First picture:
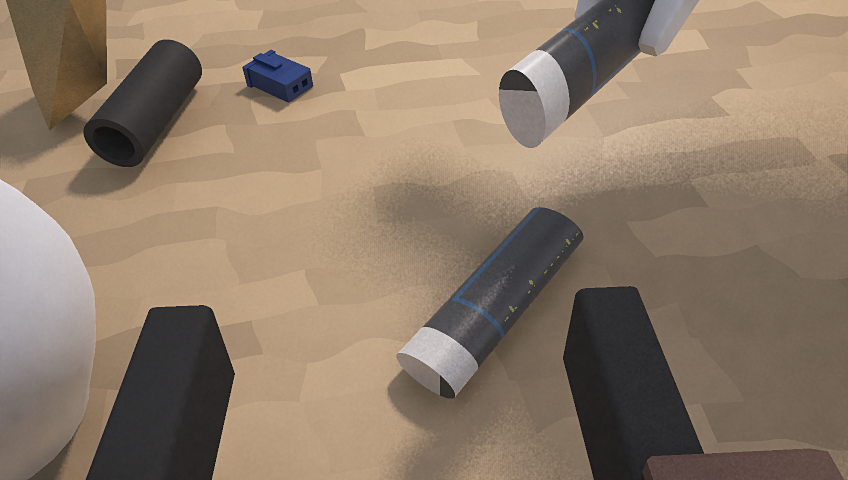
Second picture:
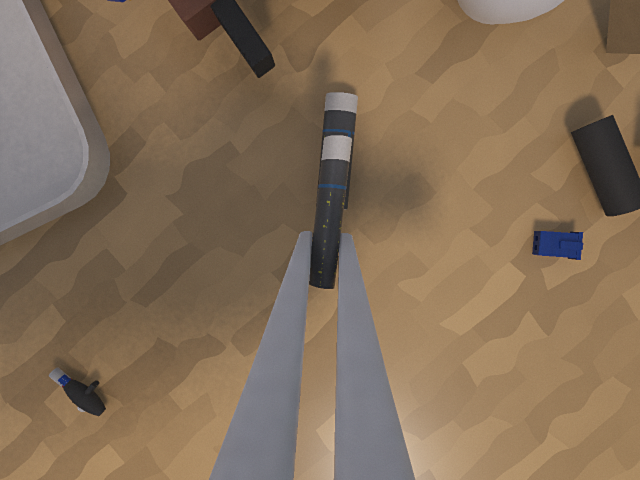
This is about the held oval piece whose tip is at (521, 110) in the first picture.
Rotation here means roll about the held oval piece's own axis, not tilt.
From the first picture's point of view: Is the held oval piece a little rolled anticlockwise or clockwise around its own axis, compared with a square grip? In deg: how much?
anticlockwise, 18 degrees
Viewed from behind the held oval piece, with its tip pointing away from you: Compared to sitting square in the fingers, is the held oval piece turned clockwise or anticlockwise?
clockwise
